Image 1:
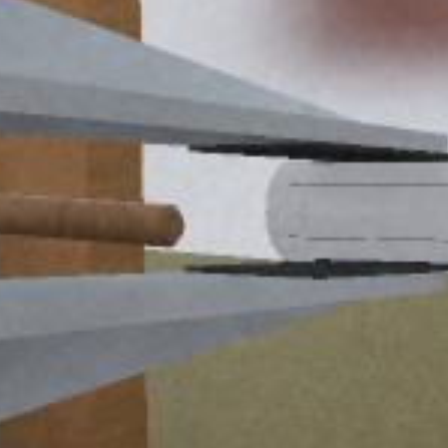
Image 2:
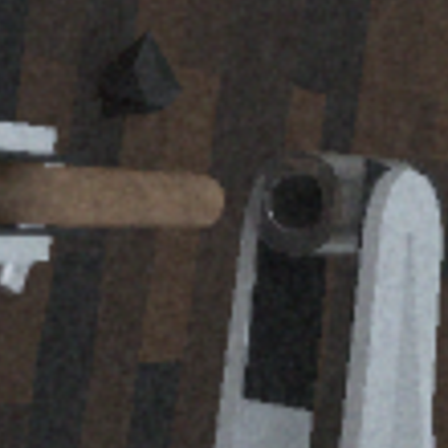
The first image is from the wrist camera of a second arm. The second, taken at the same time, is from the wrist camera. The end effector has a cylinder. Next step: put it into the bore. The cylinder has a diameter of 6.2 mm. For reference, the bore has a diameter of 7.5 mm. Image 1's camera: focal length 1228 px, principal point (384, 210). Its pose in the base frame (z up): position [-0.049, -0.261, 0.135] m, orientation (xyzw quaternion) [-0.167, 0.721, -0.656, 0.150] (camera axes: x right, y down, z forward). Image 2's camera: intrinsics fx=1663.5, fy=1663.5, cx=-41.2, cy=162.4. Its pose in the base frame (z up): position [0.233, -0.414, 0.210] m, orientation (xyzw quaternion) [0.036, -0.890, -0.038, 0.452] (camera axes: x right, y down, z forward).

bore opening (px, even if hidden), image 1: (291, 210)
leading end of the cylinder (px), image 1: (174, 226)
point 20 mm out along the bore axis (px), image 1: (170, 209)
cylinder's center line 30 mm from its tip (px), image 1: (14, 214)
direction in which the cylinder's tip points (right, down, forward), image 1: [0.90, 0.05, -0.44]
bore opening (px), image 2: (294, 202)
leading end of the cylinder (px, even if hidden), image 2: (203, 200)
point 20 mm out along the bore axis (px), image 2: (217, 200)
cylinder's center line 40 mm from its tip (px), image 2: (19, 193)
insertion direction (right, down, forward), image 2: [0.62, 0.03, 0.79]
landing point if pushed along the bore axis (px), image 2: (277, 203)
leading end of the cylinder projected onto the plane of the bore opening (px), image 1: (290, 228)

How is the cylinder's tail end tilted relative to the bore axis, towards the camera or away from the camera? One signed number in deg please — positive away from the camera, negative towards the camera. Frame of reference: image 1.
0

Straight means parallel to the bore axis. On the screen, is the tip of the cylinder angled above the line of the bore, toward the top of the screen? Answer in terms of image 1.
No
